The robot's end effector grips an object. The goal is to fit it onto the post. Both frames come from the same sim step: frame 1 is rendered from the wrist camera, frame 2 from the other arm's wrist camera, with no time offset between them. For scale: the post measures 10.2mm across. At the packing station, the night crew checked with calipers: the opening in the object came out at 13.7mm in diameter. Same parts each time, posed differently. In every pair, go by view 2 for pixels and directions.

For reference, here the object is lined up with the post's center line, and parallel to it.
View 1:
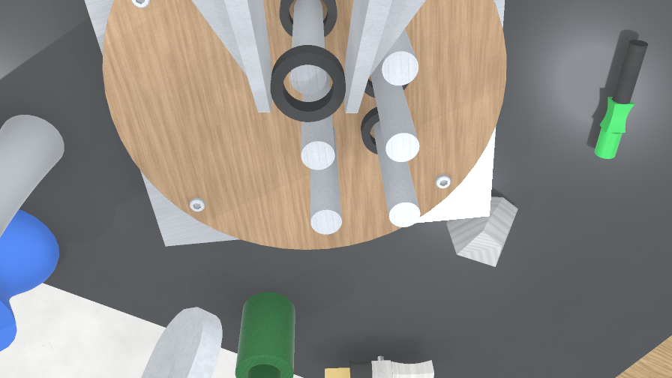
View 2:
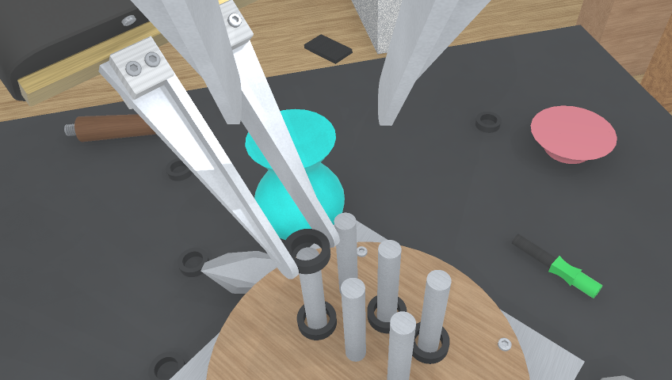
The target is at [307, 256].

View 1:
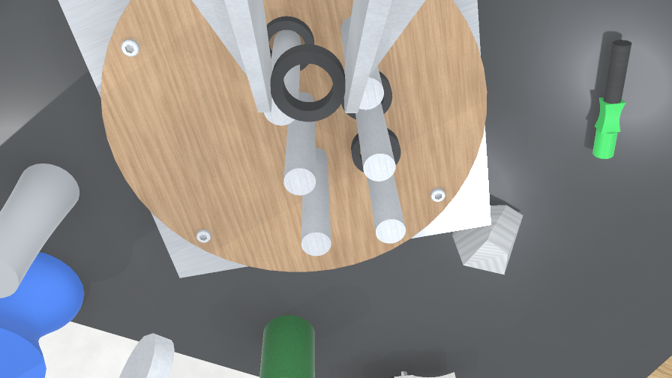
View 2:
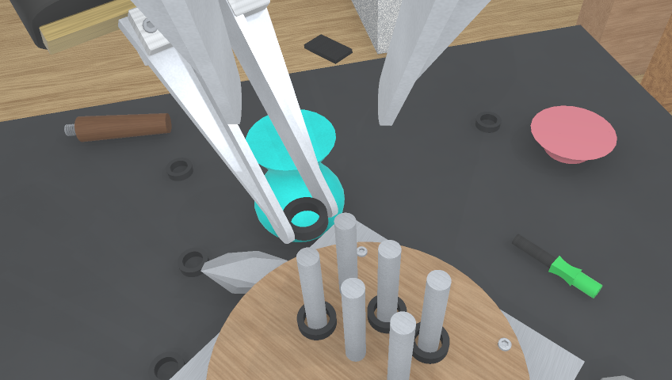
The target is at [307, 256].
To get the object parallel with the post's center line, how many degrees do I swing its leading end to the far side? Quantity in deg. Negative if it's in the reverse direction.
-1

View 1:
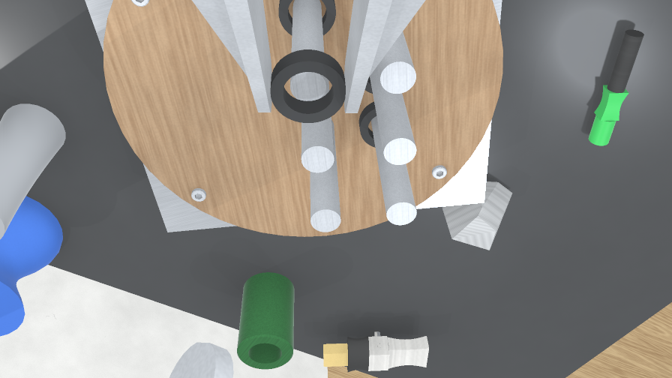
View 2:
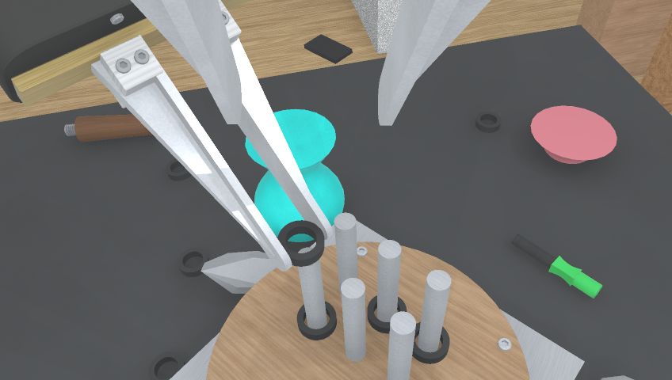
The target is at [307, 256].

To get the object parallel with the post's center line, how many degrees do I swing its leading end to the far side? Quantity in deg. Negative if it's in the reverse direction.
-5

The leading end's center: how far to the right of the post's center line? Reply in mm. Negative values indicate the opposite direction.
-2

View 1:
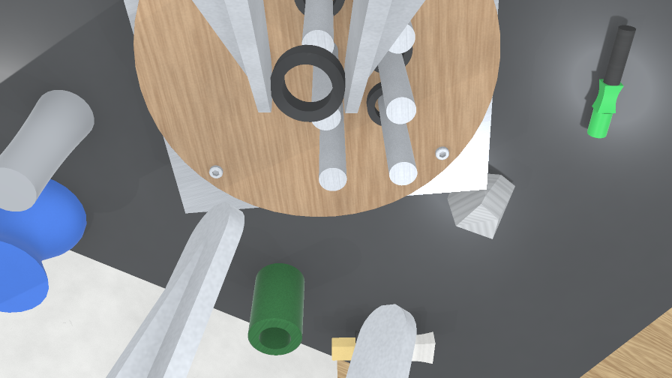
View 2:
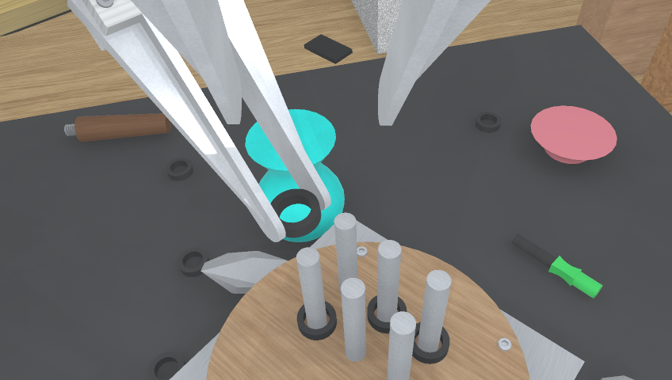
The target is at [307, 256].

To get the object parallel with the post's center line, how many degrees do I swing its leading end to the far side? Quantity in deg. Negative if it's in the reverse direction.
-2

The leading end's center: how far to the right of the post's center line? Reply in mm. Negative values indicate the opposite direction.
-2
